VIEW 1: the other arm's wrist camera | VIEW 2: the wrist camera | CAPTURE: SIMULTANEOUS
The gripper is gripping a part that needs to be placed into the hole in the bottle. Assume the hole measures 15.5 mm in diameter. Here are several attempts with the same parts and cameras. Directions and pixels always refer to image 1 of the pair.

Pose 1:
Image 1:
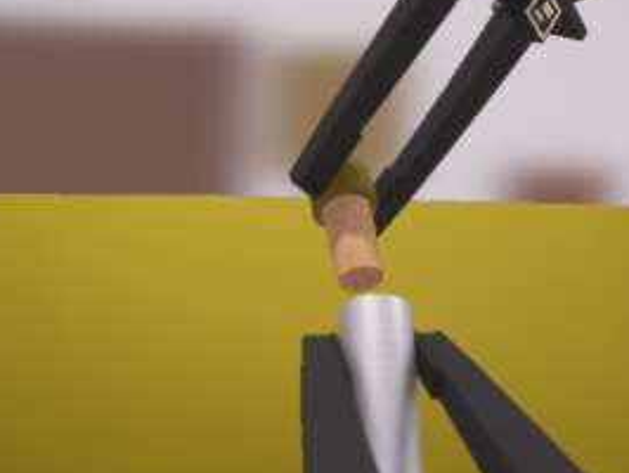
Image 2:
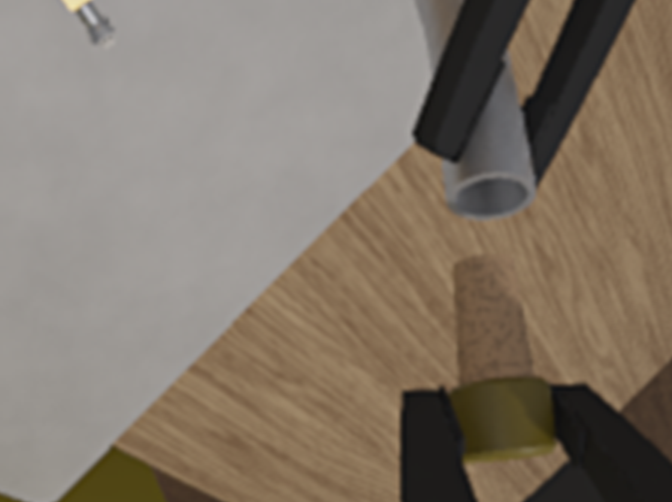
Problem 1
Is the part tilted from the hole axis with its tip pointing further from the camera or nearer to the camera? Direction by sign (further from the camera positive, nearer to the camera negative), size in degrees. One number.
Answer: -2
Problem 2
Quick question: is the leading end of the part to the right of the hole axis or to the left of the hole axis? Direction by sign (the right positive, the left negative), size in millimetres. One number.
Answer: -3.2
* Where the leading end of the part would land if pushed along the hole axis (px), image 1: (363, 320)

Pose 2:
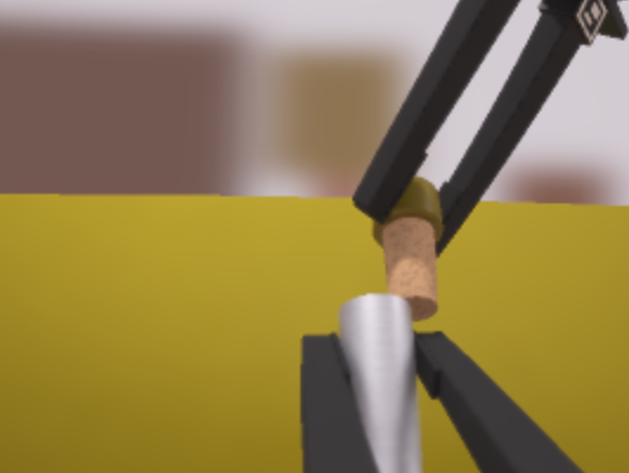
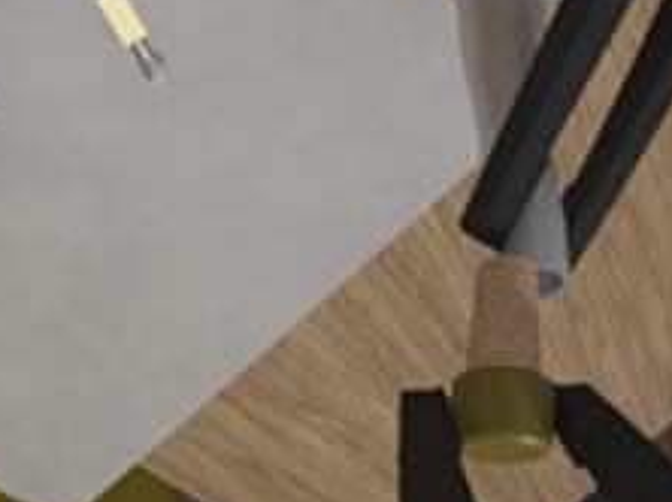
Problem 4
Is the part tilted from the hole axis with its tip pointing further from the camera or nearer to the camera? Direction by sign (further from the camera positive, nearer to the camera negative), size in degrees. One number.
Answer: -4
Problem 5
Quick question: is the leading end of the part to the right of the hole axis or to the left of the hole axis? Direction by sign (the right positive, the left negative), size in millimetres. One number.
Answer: +10.3
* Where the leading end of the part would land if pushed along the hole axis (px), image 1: (414, 311)
